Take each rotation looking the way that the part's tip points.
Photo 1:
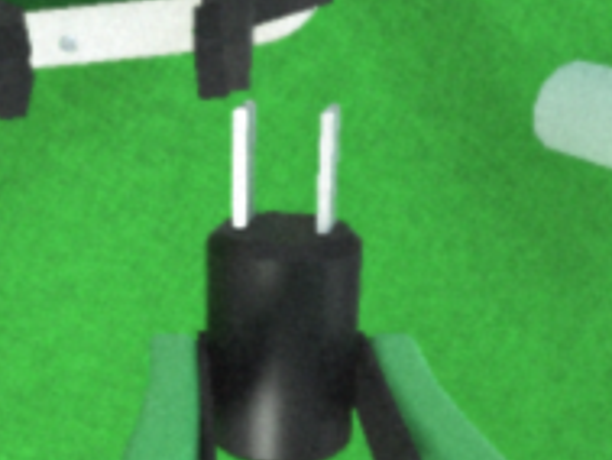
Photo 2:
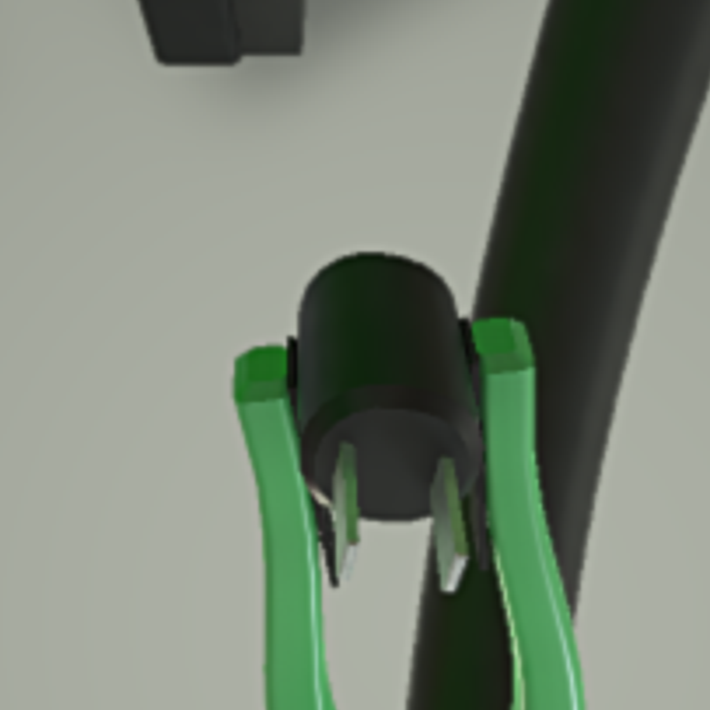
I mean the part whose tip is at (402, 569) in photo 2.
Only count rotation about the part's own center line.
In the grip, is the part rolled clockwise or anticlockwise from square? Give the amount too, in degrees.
Anticlockwise, 18°
